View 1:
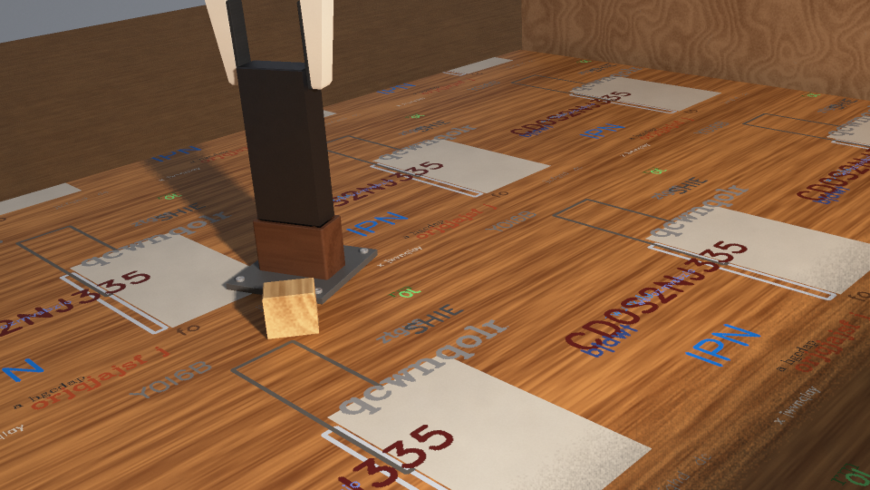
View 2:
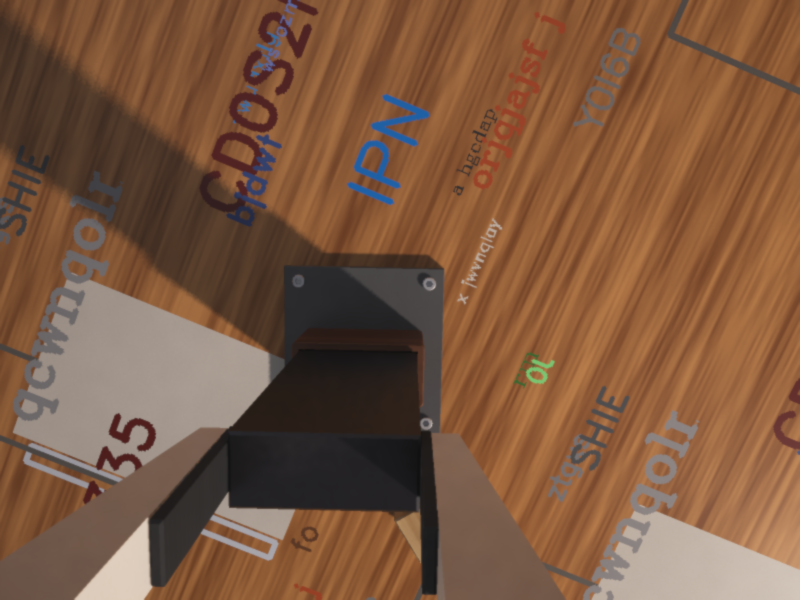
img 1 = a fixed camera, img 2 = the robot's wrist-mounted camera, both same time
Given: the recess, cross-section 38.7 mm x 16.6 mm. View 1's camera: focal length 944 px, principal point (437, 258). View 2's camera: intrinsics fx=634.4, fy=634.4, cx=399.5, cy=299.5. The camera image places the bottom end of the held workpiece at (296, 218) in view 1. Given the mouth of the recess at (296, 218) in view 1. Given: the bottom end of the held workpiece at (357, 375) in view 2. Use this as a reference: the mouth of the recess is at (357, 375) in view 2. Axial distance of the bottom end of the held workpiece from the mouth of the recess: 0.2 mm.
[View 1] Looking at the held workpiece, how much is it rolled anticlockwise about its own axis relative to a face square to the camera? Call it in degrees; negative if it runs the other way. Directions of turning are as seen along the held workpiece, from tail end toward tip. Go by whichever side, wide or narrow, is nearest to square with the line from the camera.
-33.5
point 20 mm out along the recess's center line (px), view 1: (292, 182)
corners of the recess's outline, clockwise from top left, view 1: (257, 220), (273, 209), (335, 216), (320, 227)
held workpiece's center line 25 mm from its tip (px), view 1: (290, 173)
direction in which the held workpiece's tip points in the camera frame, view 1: [0.05, 0.91, 0.41]
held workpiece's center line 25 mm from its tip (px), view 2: (350, 396)
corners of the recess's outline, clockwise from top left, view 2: (298, 348), (417, 351), (416, 401), (298, 398)
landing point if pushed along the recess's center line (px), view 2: (357, 375)
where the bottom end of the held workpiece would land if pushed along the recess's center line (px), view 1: (296, 218)
